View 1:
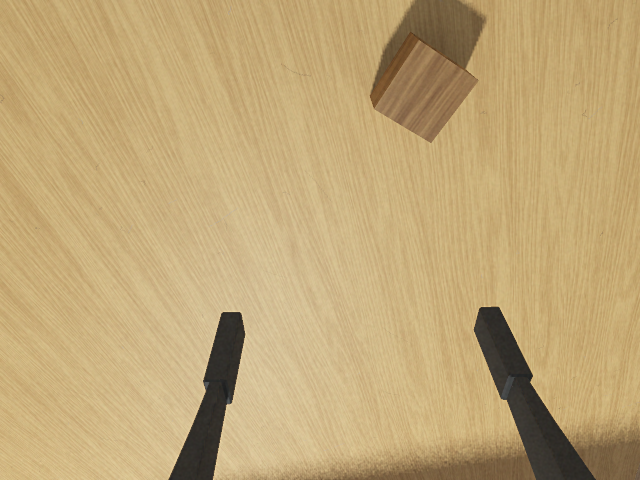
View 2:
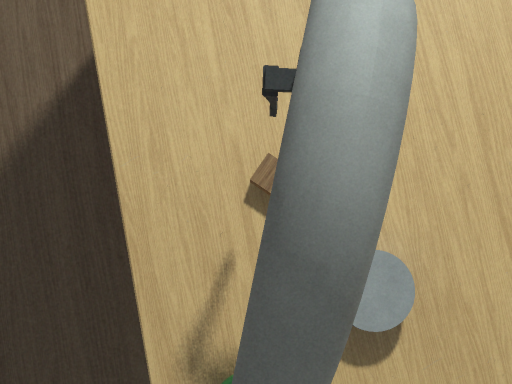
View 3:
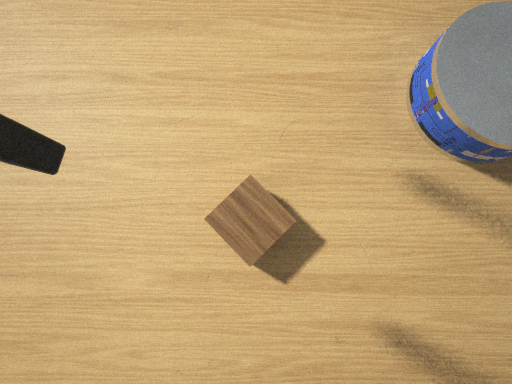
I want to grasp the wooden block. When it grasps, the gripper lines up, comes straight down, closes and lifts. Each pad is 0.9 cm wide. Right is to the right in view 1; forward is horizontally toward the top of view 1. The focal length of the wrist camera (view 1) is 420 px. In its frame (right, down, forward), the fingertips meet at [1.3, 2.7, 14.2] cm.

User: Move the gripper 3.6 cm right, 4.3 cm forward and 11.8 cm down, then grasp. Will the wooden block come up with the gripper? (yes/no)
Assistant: yes
